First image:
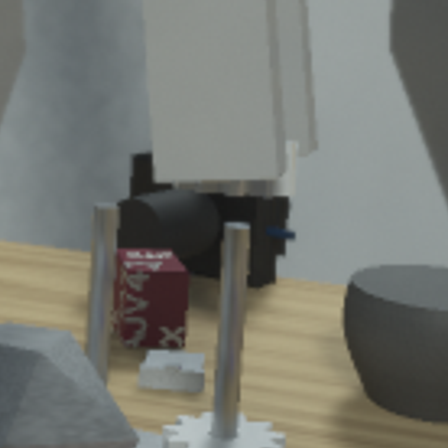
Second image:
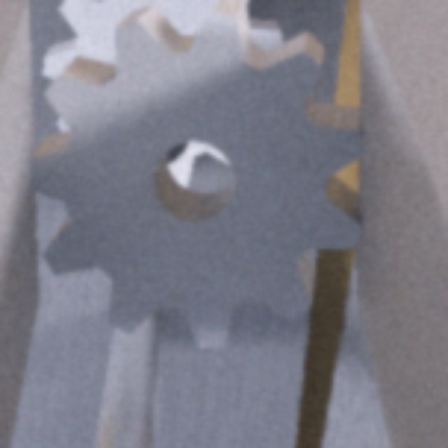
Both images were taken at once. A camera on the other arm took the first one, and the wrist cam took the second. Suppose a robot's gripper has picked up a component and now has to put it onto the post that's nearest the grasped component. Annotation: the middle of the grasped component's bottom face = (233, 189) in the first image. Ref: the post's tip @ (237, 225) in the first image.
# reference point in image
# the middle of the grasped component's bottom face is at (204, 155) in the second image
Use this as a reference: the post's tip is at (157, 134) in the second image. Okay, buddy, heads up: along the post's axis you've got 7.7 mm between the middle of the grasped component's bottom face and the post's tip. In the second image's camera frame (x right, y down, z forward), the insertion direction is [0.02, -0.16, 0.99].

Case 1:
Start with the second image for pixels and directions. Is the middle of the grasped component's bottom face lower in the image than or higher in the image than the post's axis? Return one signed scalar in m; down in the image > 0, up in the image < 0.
+0.0004
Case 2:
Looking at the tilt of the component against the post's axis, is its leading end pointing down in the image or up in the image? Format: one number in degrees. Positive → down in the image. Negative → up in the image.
-1
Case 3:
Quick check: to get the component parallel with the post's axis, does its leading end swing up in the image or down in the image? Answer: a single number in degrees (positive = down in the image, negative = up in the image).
+1
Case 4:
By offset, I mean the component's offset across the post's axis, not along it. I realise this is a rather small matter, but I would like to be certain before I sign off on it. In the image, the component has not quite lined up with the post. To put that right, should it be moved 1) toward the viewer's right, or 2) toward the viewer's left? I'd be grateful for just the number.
2
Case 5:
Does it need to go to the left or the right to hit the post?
left
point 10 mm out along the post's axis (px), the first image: (240, 175)
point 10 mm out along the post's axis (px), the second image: (154, 155)
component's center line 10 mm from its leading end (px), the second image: (193, 182)
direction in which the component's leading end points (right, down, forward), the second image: [0.11, -0.18, 0.98]
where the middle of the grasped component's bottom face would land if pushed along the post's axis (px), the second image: (204, 139)
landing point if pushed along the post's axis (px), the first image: (230, 228)
